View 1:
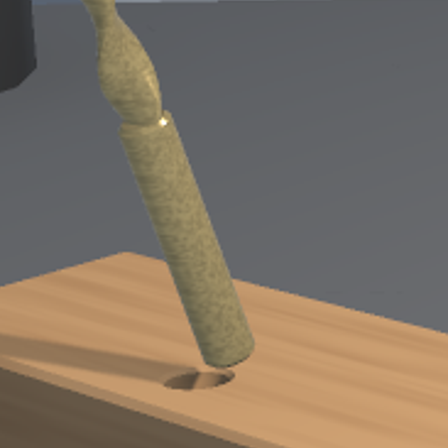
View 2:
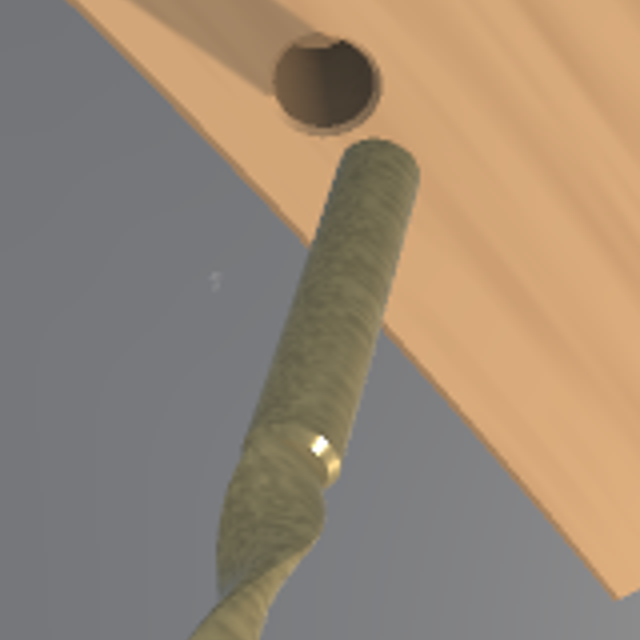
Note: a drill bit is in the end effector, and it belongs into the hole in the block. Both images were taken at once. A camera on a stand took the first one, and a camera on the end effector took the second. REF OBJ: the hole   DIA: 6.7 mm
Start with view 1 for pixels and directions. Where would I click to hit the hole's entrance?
[197, 377]

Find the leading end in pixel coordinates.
[231, 356]

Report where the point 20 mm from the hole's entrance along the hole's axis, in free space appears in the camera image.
[181, 184]

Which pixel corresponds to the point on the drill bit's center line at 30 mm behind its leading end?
[131, 89]

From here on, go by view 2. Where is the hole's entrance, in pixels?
[324, 85]

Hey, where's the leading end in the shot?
[381, 167]

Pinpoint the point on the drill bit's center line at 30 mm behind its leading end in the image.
[274, 511]

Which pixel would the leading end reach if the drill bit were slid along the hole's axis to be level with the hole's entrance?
[377, 145]

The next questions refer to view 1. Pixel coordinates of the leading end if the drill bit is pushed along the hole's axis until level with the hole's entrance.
[233, 388]

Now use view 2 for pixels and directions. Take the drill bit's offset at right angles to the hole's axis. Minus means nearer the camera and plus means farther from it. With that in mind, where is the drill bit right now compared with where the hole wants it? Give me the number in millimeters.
+4.9 mm

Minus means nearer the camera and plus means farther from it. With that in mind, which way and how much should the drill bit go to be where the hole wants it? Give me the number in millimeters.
-4.9 mm

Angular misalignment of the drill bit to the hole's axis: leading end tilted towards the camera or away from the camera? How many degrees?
towards, 8°

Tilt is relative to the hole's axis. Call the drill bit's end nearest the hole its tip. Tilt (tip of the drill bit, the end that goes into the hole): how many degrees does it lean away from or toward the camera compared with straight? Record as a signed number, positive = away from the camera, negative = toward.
-8°

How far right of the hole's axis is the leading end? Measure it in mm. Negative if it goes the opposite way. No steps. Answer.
2.9

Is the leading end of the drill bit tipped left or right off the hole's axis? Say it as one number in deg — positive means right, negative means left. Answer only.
16

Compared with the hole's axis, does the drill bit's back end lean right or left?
left
